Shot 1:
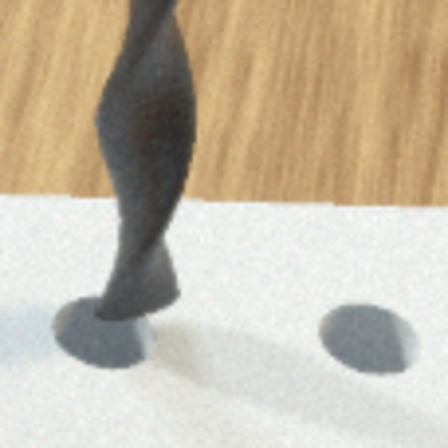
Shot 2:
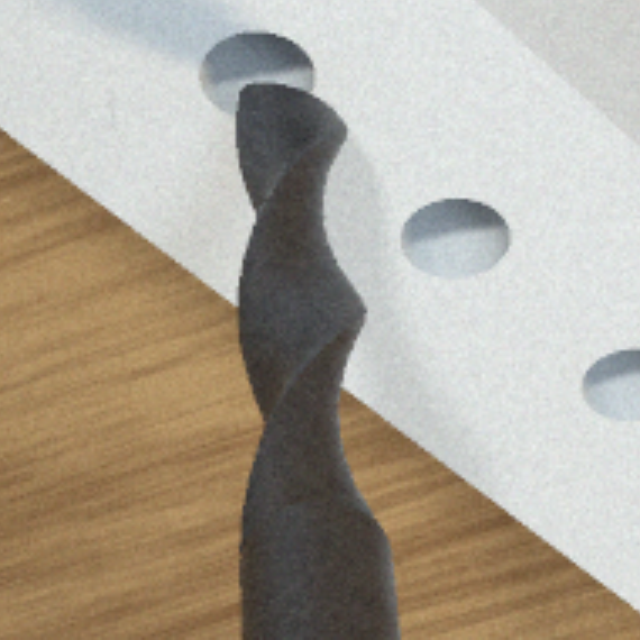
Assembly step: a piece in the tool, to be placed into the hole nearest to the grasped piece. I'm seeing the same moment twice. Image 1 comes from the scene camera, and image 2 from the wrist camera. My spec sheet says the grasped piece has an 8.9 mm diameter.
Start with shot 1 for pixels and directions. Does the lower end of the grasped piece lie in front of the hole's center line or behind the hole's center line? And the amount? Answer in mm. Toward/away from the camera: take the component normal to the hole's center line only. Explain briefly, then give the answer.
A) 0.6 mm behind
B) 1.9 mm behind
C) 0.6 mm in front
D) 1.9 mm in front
Shot 1: leading end at [137, 303], hole at [104, 332]
Shot 2: leading end at [290, 109], hole at [257, 76]
Let g be the gap along the axis, d the offset away from shot 1's camera, and s the offset to the right in shot 1
s ≈ 2.4 mm
In shot 1 it looks 3.0 mm out along the axis: 0.76 g + 0.66 d = 3.0
In shot 2 it looks 2.4 mm out along the axis: 0.66 g - 0.37 d + 0.66 s = 2.4
Solving: g = 2.3 mm, d = 1.9 mm
=> B
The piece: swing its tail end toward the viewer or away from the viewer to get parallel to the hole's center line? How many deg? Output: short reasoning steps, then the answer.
Leading end at [137, 303]
20 mm back along its center line: [146, 105]
If it were straight, that would be at [174, 125]
The difference has a component of 17.5 px away from the viewer
At about 7.2 px/mm, that's 17.5 / 7.2 = 2.4 mm
Its tail end leans asin(2.4 / 20) = 7° that way, so its leading end points toward the viewer
=> 7° toward
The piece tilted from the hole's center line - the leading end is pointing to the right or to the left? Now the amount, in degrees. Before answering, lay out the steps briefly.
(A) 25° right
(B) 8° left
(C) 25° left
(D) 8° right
Leading end at [137, 303]
20 mm back along its center line: [146, 105]
If it were straight, that would be at [174, 125]
The difference has a component of 30.9 px to the left
At about 11.61 px/mm, that's 30.9 / 11.61 = 2.7 mm
Its tail end leans asin(2.7 / 20) = 8° that way, so its leading end points to the right
=> D
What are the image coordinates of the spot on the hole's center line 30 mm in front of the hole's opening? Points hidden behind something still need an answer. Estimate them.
[158, 62]
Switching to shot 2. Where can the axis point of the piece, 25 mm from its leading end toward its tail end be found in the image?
[302, 307]
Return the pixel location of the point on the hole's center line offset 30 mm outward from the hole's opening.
[243, 372]
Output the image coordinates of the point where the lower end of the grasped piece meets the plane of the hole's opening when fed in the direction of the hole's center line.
[291, 89]
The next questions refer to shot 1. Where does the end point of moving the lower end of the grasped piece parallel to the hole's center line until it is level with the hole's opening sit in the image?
[133, 324]
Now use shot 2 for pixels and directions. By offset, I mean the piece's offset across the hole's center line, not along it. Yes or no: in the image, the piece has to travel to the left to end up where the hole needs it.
Yes
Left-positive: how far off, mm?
-2.8 mm
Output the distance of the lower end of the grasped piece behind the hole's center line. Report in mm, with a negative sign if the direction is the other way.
1.2
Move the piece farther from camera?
No
